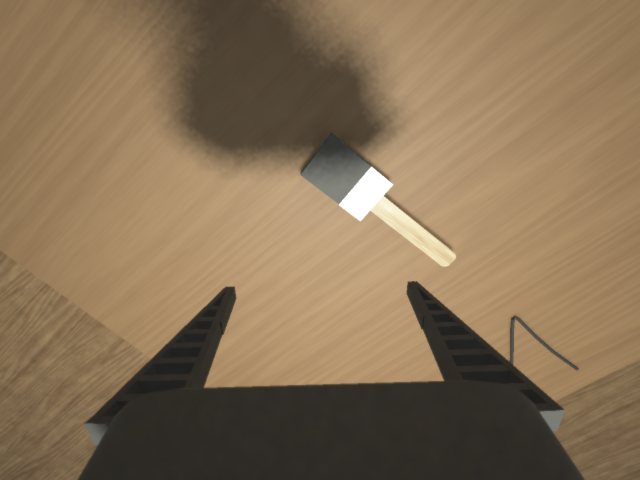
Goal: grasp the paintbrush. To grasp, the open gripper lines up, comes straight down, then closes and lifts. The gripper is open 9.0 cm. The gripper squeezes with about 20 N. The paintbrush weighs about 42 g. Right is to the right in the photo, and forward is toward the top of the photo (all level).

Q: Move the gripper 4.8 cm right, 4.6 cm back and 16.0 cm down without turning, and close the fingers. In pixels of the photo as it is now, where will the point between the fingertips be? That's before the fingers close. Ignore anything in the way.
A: [366, 240]

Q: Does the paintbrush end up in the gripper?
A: No.

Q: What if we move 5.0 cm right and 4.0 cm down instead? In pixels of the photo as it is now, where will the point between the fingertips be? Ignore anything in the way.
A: [400, 254]

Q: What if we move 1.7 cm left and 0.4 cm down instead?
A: [289, 285]

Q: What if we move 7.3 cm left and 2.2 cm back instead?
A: [187, 325]

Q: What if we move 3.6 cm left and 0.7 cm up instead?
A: [251, 297]

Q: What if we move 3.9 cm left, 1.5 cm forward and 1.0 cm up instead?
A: [239, 276]

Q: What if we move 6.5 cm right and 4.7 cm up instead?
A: [483, 352]

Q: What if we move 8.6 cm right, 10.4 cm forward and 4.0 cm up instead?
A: [608, 68]

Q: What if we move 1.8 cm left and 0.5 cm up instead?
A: [286, 295]
